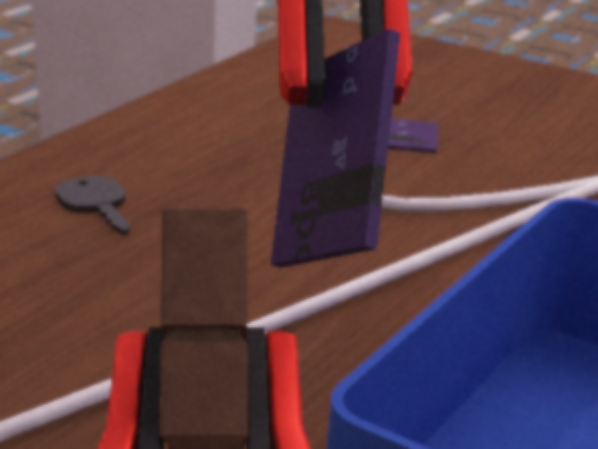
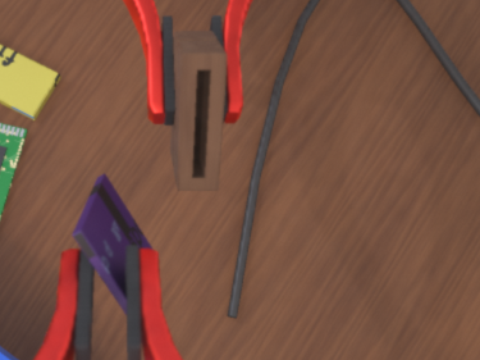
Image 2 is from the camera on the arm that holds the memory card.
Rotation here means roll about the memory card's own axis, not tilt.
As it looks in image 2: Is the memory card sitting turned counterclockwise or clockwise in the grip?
Counterclockwise
